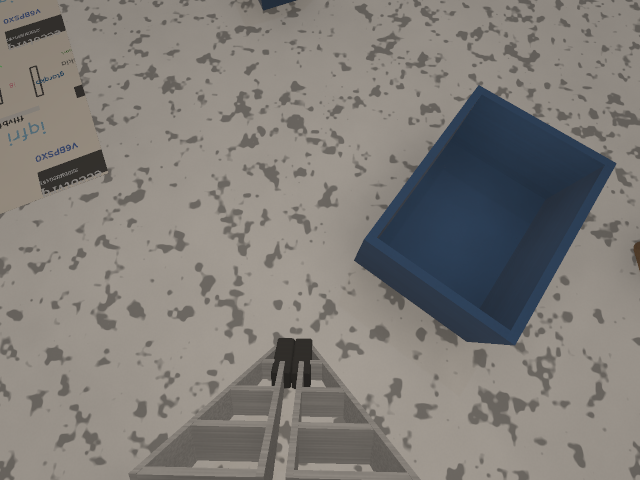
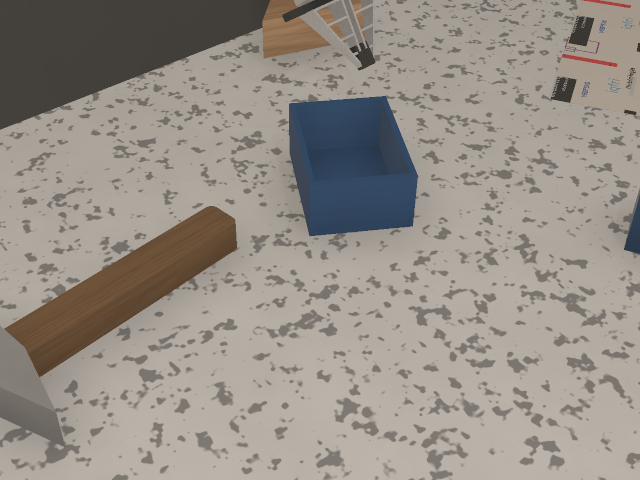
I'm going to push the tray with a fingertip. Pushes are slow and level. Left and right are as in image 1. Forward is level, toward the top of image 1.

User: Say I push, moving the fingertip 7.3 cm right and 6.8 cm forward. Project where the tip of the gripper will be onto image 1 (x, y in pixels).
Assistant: (455, 190)

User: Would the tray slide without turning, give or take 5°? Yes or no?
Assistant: No
